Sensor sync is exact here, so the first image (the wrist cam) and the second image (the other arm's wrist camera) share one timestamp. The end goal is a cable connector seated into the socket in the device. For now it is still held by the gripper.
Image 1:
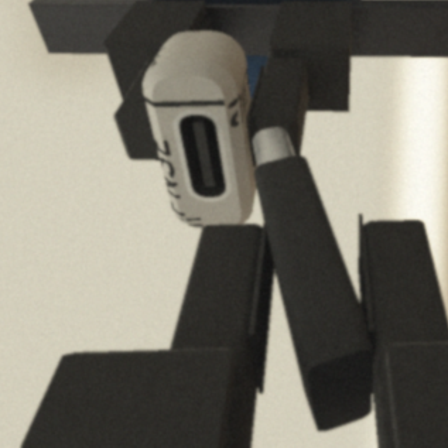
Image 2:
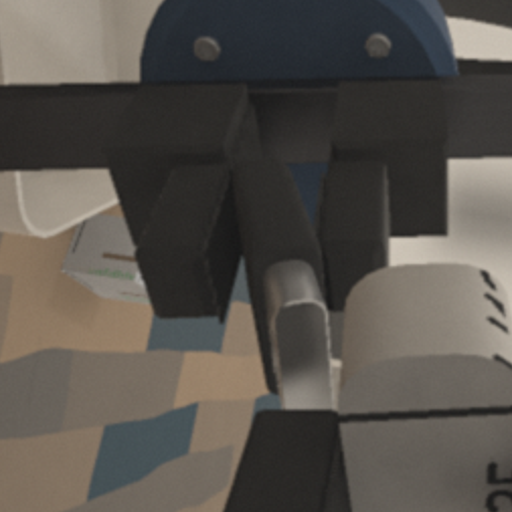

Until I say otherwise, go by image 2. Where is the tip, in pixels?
[305, 368]
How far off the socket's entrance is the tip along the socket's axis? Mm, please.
3.4 mm
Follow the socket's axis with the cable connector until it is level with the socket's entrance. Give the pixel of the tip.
[302, 388]
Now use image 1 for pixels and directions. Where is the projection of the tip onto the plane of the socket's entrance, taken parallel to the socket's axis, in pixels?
[276, 155]
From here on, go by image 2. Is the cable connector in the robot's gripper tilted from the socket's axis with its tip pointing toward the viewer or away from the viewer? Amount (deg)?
toward, 10°
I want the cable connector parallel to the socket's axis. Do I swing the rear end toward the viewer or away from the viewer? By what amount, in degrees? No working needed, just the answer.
toward, 10°
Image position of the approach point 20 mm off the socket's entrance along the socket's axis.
[419, 283]
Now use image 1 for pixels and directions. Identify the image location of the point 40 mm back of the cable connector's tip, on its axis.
[330, 354]
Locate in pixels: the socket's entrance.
[203, 158]
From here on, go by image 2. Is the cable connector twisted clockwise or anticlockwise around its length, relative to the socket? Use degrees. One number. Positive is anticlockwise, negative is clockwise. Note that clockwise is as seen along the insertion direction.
3
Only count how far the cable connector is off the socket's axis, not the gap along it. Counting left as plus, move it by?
-15.2 mm
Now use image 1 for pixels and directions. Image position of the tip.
[274, 165]
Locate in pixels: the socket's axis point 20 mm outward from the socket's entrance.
[181, 226]
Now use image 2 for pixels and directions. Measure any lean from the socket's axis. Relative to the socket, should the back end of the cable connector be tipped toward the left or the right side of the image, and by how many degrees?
Toward the right side, 14 degrees
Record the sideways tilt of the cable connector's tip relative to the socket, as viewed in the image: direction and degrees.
Right, 14°
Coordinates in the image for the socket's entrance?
[423, 383]
